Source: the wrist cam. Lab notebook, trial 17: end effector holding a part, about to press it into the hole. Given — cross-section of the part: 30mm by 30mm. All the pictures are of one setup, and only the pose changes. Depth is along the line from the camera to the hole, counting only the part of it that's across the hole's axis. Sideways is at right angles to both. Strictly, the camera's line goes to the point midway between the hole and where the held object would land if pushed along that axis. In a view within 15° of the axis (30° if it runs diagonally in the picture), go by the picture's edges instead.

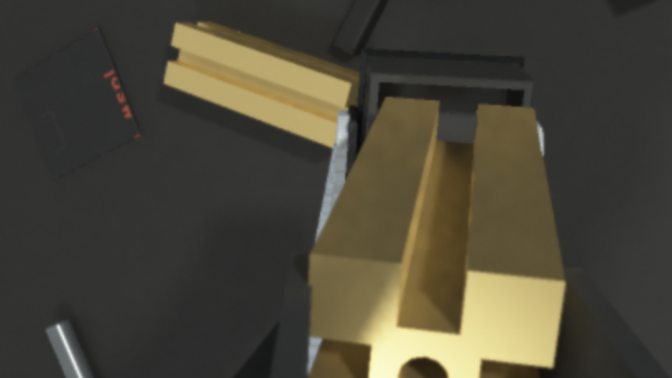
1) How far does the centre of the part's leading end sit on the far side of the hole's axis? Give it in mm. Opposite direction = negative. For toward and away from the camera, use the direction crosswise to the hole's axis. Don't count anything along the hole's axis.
0.0
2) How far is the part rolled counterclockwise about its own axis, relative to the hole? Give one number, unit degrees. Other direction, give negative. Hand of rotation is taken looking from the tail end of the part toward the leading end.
1
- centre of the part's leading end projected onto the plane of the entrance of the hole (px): (444, 155)
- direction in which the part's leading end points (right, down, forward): [0.22, -0.33, 0.92]

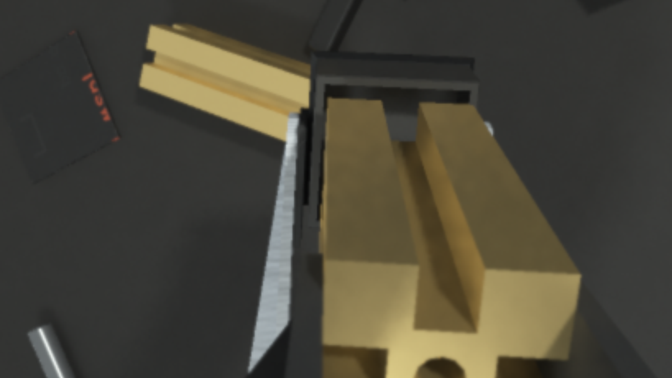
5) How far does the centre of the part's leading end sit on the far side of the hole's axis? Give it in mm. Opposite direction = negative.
0.0
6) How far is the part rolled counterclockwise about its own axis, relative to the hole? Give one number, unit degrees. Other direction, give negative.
0
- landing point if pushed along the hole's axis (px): (391, 157)
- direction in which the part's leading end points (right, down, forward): [0.08, -0.33, 0.94]

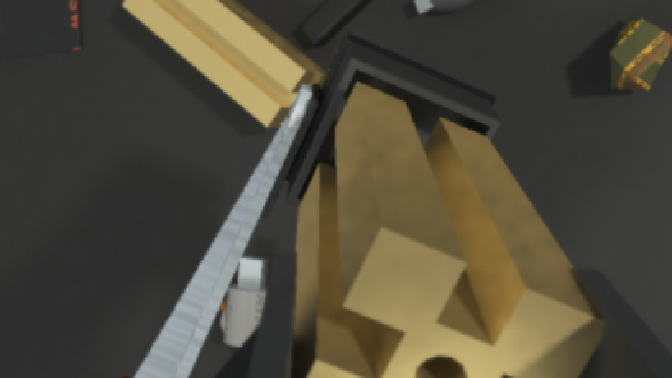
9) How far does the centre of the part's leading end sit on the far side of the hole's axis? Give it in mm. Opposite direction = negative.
0.1
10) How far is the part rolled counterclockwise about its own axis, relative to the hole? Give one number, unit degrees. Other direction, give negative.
0
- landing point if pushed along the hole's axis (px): (389, 164)
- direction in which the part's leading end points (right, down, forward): [0.07, -0.33, 0.94]

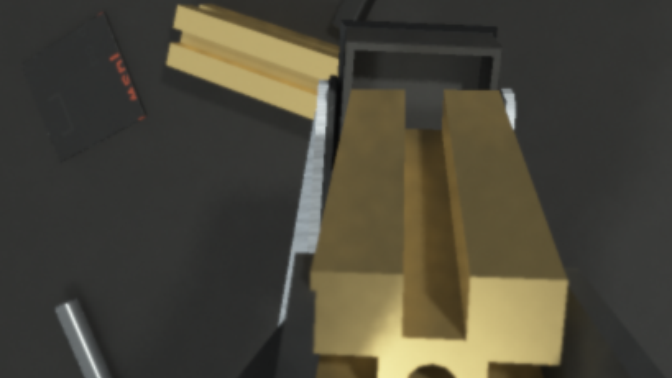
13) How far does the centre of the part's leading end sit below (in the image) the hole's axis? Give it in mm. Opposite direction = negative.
2.4
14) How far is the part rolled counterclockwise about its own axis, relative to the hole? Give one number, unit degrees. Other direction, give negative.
3
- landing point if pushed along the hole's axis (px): (414, 130)
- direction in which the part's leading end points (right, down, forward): [0.15, -0.37, 0.92]

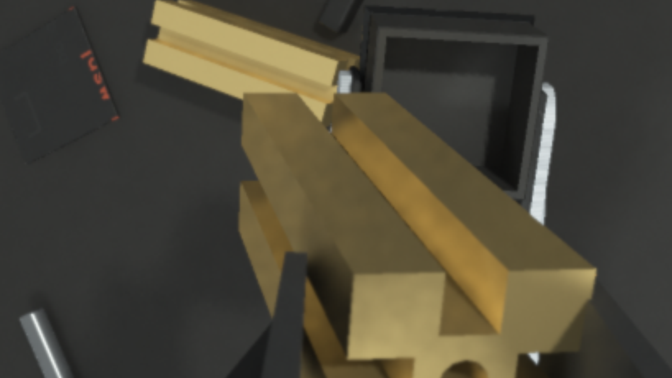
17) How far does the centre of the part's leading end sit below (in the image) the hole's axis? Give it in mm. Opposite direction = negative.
9.1
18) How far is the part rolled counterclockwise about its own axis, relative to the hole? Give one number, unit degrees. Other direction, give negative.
1
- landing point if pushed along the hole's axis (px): (310, 155)
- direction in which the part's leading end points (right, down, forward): [-0.14, -0.36, 0.92]

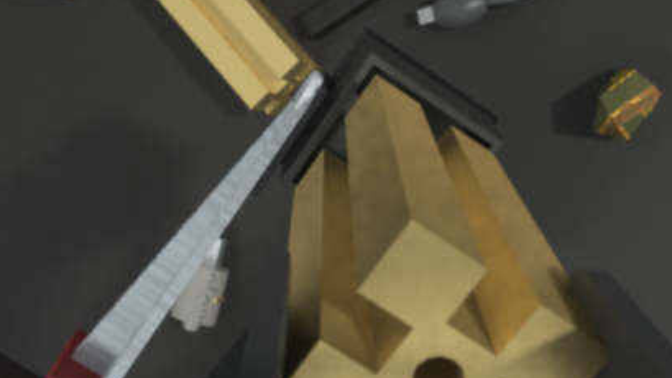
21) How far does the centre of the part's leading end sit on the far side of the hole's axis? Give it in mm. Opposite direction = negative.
-0.6
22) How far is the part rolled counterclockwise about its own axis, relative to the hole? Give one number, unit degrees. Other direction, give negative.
0
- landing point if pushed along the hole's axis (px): (390, 161)
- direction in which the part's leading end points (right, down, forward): [0.08, -0.33, 0.94]

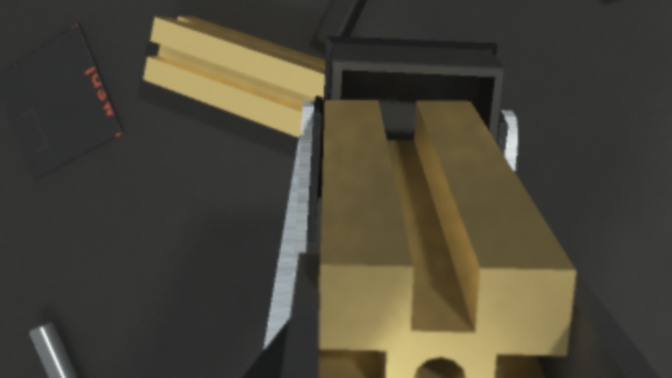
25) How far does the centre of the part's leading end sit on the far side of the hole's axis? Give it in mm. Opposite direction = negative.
3.3
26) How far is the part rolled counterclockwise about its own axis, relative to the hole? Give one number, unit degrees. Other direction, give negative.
2
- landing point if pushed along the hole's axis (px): (393, 167)
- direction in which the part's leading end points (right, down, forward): [0.08, -0.33, 0.94]

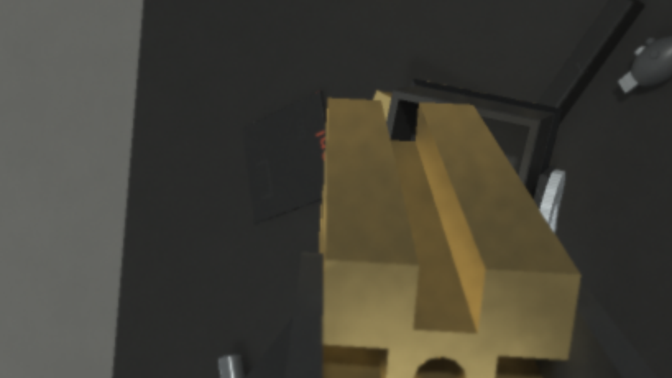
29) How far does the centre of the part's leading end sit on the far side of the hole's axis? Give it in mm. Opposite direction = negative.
2.0
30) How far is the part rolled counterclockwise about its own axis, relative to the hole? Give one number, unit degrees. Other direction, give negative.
6
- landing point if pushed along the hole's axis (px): (429, 156)
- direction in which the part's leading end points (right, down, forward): [0.08, -0.33, 0.94]
